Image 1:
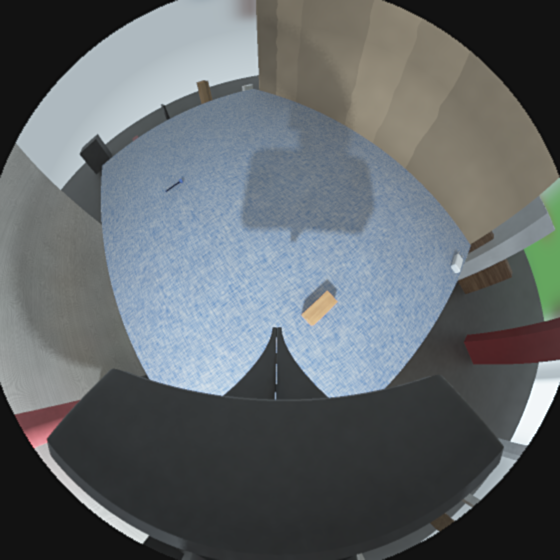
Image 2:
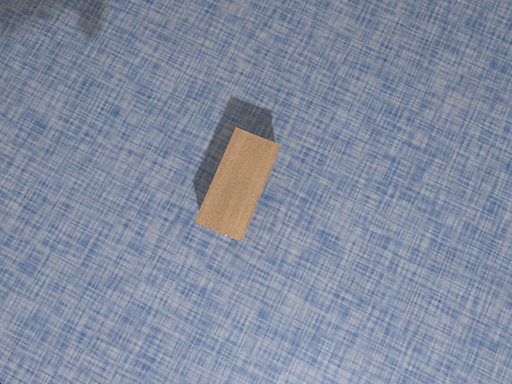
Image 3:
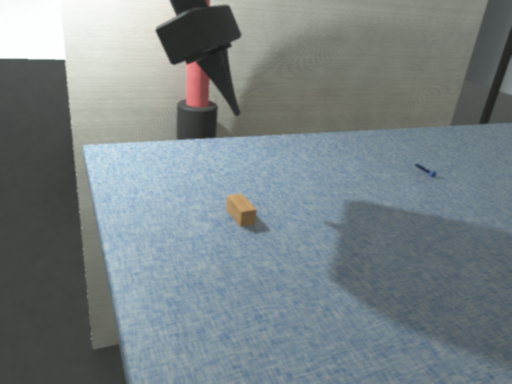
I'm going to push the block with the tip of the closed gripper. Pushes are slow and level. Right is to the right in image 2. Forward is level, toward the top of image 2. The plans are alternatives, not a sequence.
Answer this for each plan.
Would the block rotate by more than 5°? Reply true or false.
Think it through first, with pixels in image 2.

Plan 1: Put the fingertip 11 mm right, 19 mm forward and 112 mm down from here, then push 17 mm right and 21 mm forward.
Center of mass: [238, 186]
Path: [177, 261] to [214, 217]
The line of the push goes through the center of mass.
That leaves almost no lever to turn it.
Answer: false

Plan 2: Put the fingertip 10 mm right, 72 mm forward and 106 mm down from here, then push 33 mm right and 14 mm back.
Center of mass: [238, 186]
Path: [176, 147] to [245, 175]
Looking along the push, its line passes 6 mm left of the center of mass.
Pushing on the left turns it clockwise.
Answer: true
